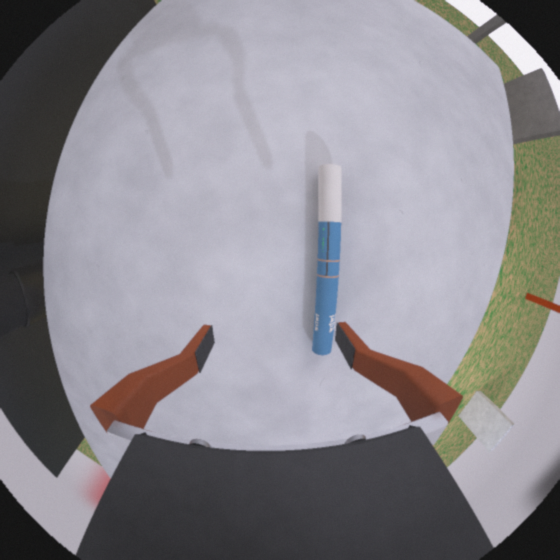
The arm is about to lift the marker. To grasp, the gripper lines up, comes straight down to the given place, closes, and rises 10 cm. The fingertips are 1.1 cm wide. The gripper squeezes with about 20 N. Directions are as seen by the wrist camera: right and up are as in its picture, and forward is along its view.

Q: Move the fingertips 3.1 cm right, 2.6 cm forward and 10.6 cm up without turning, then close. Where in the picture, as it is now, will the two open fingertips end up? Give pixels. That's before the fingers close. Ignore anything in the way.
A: [273, 170] and [363, 175]

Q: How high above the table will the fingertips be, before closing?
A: 0.4 cm

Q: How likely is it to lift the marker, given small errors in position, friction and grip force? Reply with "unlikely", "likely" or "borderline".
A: likely

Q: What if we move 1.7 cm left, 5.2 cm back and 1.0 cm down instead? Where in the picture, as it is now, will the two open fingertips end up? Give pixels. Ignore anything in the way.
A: [133, 388] and [320, 399]

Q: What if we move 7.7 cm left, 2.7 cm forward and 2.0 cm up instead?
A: [132, 292] and [211, 292]

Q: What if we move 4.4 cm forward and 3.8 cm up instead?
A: [230, 268] and [321, 266]
